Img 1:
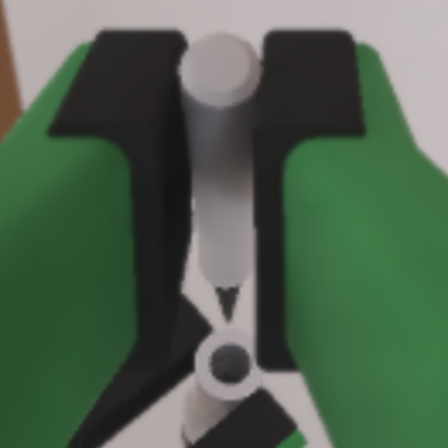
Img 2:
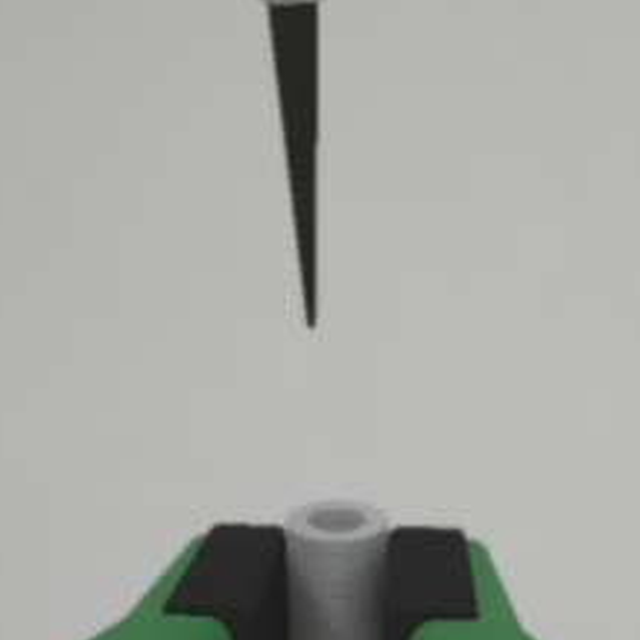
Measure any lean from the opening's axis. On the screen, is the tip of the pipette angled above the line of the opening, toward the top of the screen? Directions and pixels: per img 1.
No
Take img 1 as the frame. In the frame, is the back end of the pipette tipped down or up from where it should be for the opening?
up
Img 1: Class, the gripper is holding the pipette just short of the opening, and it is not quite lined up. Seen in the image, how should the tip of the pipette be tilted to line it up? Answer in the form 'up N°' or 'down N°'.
up 2°
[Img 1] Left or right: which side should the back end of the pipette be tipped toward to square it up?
Right
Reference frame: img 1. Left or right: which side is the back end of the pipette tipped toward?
Left
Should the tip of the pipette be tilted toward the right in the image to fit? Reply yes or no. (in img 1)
no
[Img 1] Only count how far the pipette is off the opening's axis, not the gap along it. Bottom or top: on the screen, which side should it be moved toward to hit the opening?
bottom
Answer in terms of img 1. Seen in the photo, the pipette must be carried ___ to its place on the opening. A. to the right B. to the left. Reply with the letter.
A
